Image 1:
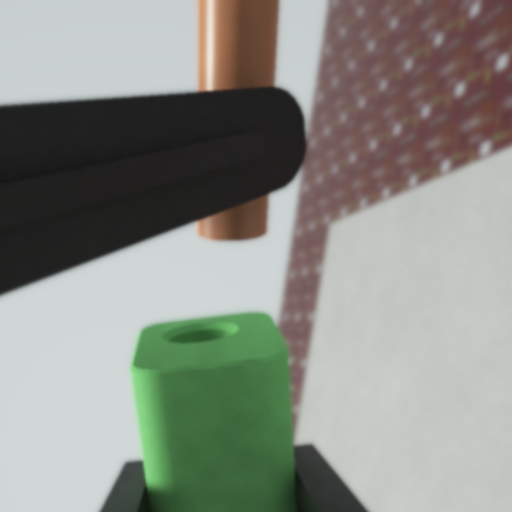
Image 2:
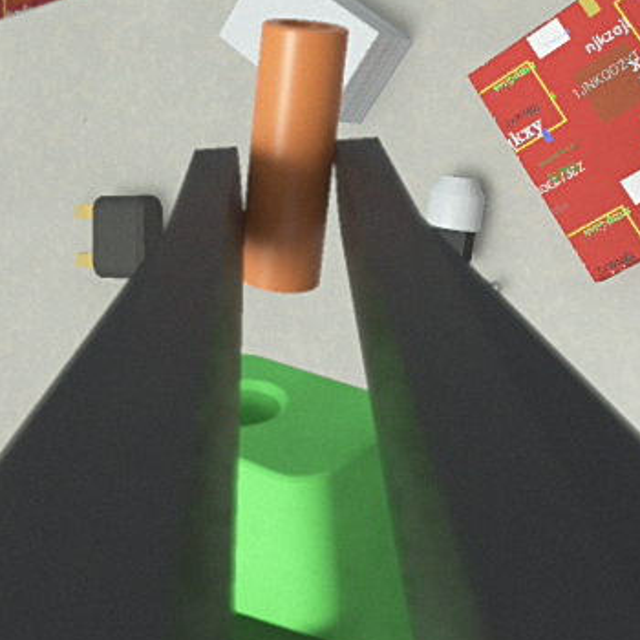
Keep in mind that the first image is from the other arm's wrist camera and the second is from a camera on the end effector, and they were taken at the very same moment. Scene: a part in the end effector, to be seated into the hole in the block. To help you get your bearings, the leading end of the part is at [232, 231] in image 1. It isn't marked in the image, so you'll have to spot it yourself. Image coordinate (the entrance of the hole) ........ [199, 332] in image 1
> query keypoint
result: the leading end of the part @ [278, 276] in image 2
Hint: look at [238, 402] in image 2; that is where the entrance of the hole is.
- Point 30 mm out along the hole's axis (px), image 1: [178, 125]
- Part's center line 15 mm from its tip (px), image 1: [235, 118]
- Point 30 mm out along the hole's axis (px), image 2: [217, 167]
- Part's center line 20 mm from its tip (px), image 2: [295, 119]
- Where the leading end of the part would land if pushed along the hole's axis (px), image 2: [287, 388]
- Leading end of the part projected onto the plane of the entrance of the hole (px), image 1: [240, 331]
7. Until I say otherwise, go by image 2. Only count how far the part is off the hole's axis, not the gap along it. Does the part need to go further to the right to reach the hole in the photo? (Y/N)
N
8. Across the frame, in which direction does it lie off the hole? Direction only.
right
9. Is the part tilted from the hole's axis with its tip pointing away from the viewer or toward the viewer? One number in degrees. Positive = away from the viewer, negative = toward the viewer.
1.1
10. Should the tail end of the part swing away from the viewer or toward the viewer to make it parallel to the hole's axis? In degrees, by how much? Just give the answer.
Away, 1.1 degrees
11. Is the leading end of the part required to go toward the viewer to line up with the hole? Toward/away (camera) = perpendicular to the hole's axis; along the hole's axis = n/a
Yes
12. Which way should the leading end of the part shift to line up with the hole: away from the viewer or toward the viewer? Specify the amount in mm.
Toward, 2.7 mm
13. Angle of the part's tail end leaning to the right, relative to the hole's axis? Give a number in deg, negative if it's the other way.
9.8
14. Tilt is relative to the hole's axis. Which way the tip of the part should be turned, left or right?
It should be turned to the right.
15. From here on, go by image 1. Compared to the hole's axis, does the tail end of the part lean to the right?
Yes
